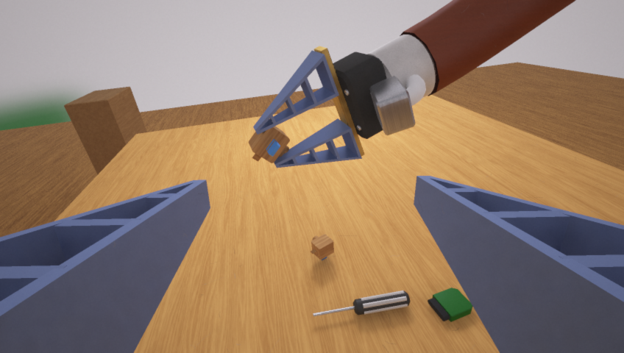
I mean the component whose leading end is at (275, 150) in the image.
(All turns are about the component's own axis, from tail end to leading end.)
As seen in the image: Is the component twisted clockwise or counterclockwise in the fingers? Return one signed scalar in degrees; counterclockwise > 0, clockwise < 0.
26

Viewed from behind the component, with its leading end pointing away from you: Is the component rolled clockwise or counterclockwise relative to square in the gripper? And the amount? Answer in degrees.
clockwise, 26 deg

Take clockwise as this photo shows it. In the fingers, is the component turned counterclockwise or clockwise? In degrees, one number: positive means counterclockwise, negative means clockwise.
26
